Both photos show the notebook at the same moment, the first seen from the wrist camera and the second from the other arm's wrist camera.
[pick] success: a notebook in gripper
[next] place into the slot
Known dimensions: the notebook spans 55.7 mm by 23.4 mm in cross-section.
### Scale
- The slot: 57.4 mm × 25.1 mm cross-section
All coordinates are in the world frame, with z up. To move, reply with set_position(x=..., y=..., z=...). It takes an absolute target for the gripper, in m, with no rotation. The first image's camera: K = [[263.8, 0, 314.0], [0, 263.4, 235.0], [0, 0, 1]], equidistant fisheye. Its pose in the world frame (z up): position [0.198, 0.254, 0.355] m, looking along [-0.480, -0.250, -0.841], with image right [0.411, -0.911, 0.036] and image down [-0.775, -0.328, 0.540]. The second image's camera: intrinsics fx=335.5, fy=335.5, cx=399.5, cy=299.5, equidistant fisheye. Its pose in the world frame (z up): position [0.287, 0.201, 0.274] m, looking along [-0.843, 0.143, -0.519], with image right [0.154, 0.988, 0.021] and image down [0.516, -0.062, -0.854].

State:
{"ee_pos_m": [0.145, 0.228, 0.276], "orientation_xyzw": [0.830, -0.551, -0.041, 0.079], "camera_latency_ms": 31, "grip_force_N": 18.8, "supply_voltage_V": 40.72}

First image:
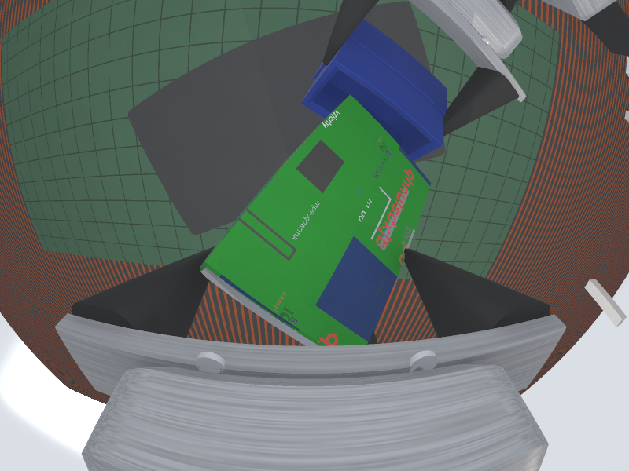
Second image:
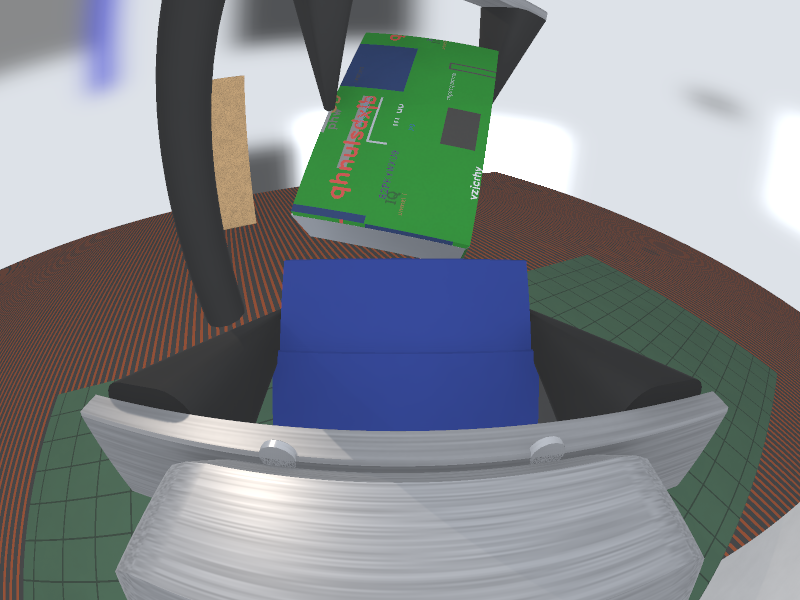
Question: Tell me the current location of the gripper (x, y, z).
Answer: [0.145, 0.228, 0.276]
